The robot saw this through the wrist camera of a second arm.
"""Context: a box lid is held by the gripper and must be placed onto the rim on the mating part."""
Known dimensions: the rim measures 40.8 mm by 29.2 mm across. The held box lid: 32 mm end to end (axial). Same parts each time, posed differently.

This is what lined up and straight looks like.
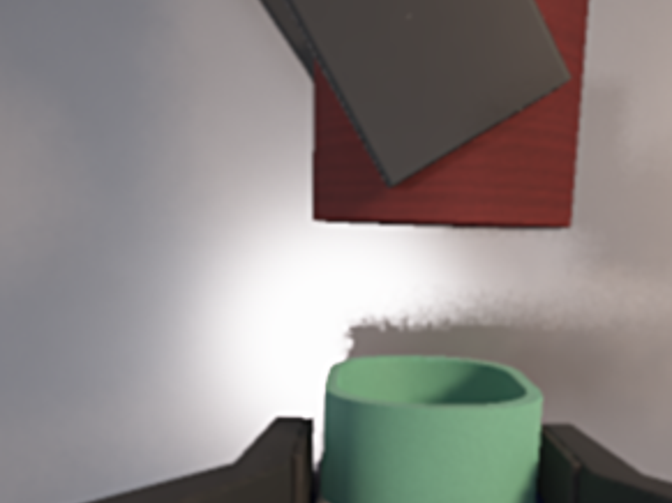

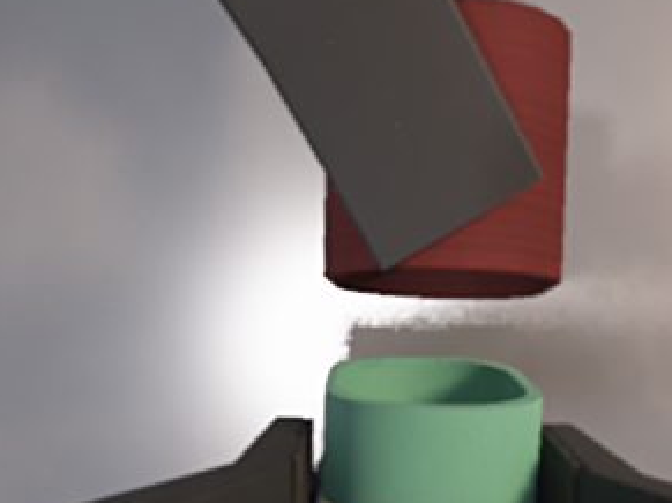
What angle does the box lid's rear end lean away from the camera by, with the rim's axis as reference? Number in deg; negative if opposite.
9
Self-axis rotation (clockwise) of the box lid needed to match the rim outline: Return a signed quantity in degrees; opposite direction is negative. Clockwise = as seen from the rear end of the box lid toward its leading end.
-4

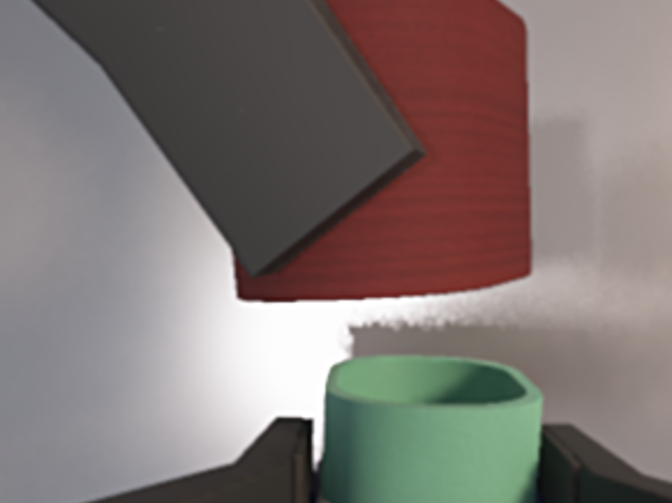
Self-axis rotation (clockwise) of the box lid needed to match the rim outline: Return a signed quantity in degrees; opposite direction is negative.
-27

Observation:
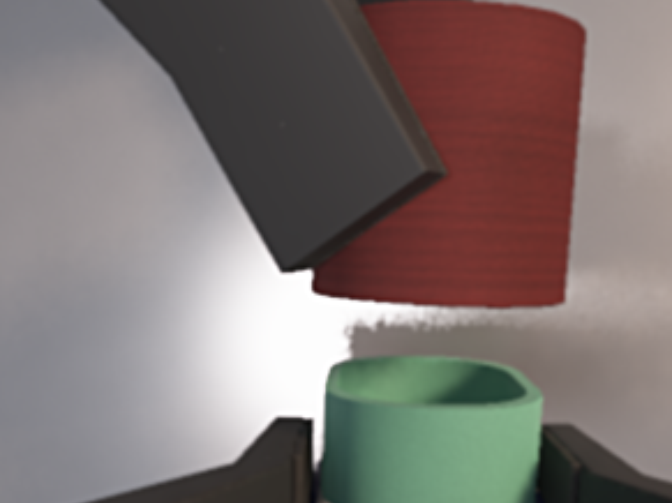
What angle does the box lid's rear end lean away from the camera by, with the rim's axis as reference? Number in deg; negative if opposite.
0
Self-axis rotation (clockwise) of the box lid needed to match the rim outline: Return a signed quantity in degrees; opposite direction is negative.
0

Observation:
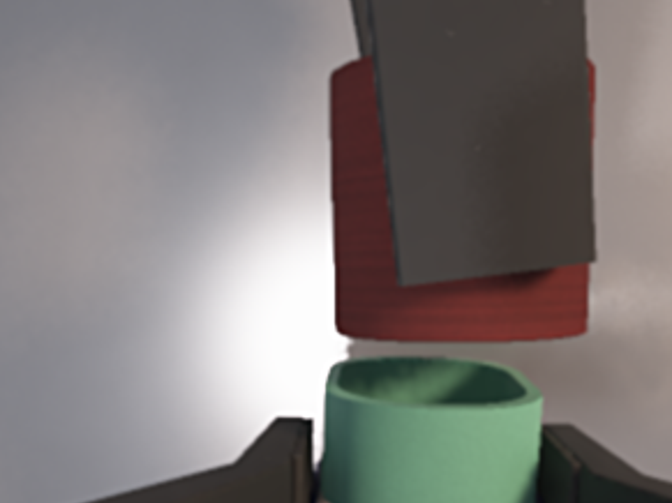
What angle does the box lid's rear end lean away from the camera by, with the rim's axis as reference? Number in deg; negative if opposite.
2
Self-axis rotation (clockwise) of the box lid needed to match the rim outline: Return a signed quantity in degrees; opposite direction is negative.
0
